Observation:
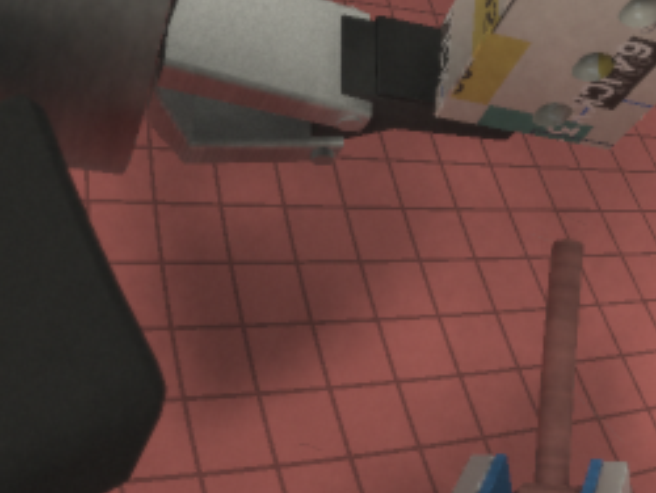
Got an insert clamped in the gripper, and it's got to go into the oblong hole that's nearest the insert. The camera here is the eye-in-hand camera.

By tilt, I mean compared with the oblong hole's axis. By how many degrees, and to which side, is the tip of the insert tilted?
7° to the right

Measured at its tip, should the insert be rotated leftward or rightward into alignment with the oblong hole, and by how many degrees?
Leftward, 7°

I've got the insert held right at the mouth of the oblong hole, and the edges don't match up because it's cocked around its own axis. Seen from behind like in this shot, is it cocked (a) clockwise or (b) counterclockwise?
b

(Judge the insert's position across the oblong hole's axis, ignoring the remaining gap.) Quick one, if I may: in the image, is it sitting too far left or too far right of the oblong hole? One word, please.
right

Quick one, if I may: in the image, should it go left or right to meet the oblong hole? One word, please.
left

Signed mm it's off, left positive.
-2.1 mm

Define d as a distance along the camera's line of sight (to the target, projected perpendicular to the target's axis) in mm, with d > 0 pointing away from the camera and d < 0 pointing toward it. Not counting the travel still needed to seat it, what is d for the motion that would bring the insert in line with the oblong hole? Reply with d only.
-2.4

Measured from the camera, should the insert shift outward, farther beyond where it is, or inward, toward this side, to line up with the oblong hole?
Inward

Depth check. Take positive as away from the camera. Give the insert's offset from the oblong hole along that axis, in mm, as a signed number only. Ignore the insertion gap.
+2.4
